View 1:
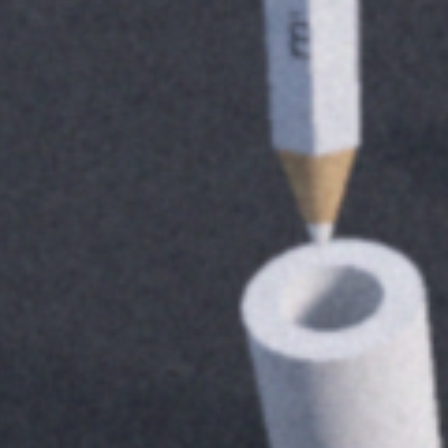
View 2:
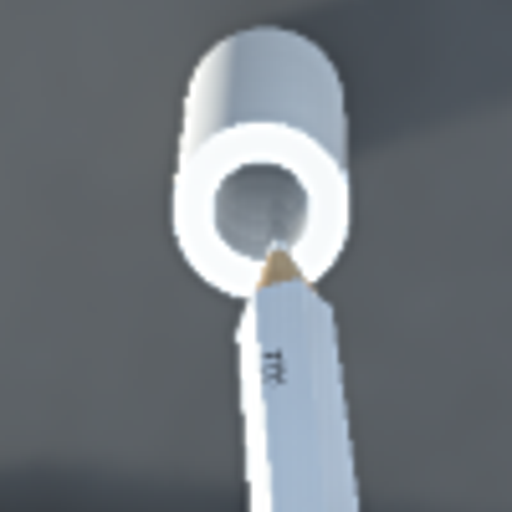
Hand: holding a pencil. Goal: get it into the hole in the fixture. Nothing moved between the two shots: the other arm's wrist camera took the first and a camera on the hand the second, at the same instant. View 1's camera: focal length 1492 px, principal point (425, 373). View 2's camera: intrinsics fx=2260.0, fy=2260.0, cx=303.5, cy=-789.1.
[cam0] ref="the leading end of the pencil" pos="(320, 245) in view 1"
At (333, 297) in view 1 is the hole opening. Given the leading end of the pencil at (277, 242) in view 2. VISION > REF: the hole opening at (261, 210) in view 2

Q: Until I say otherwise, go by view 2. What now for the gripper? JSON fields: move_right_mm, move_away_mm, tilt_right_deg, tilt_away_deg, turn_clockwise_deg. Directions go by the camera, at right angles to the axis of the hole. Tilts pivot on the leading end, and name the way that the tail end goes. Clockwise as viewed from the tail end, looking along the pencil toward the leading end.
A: {"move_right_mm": -1.5, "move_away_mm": -0.8, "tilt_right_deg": -5, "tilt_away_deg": -12, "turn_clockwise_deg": 0}
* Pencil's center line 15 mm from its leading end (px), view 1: (314, 78)
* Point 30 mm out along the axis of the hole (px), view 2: (253, 378)
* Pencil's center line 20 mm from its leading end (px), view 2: (294, 405)
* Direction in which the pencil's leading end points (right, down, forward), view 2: [-0.08, -0.20, 0.98]
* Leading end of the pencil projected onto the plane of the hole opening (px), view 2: (277, 220)
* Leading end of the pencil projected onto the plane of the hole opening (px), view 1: (326, 286)
